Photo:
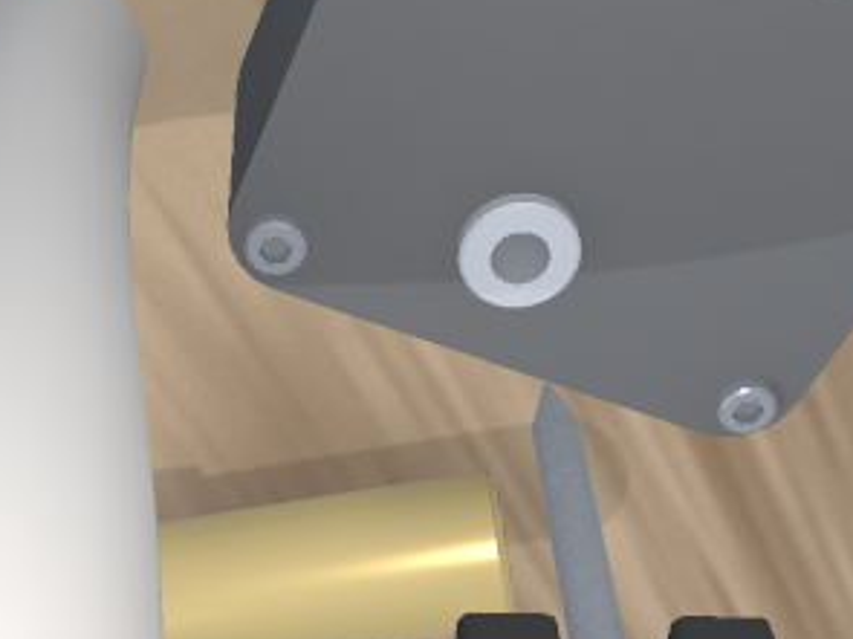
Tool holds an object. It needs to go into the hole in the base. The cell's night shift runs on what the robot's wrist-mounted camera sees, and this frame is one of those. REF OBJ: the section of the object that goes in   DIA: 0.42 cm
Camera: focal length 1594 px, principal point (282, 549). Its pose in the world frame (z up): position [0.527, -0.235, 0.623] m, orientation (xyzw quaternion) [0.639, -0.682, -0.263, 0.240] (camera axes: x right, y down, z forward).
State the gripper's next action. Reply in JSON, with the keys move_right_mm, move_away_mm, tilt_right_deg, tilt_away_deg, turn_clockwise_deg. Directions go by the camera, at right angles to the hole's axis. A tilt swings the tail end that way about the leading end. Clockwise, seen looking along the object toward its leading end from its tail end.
{"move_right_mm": -0.2, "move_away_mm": 0.7, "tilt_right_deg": 0, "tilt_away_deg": 0, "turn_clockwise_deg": 0}

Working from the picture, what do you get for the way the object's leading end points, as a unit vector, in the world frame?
[0.00, 0.00, -1.00]

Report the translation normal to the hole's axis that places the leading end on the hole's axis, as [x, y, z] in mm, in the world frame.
[-0.7, 0.1, 0.0]

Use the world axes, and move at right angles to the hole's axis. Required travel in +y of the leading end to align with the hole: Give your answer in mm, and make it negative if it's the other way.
0

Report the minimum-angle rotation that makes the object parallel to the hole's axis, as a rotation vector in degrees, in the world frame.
[0, 0, 0]
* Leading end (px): (547, 385)
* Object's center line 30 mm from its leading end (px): (592, 616)
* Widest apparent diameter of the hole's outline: 61 px
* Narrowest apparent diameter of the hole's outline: 51 px
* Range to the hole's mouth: 16.6 cm
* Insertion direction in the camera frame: [0.01, -0.67, 0.75]
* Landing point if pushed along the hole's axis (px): (521, 252)
